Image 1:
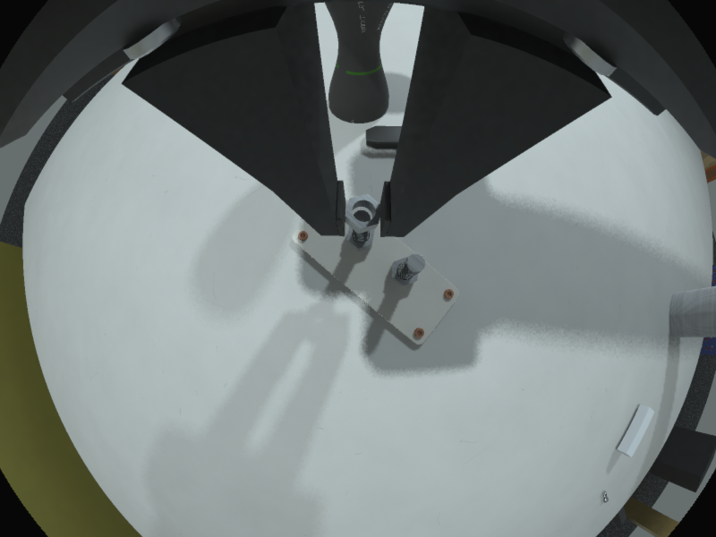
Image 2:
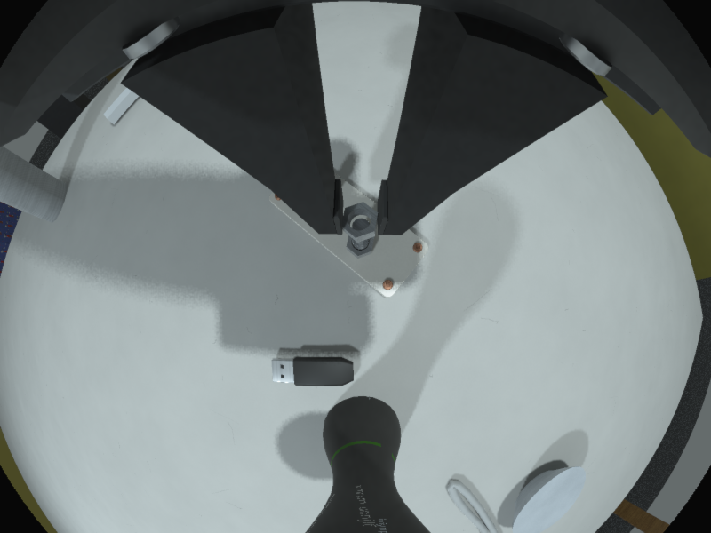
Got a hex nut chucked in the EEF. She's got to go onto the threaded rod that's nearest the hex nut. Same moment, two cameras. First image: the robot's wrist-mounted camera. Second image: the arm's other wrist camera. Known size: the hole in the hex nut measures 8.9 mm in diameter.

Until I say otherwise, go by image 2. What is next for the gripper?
Swing the hex nut's top 6° right, pivoting on its bottom. Then slide it straight on.
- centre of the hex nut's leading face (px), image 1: (361, 216)
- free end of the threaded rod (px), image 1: (361, 218)
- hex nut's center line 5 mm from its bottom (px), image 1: (363, 212)
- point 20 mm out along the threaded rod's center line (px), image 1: (362, 198)
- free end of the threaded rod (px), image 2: (361, 226)
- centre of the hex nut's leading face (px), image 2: (361, 225)
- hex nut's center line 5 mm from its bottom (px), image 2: (359, 220)
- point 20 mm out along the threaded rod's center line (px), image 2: (362, 207)
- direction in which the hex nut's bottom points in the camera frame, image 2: [0.12, 0.17, 0.98]
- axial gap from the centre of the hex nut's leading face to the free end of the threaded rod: 1.8 mm
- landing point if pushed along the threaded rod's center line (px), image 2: (361, 226)
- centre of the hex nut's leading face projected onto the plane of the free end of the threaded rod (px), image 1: (361, 218)
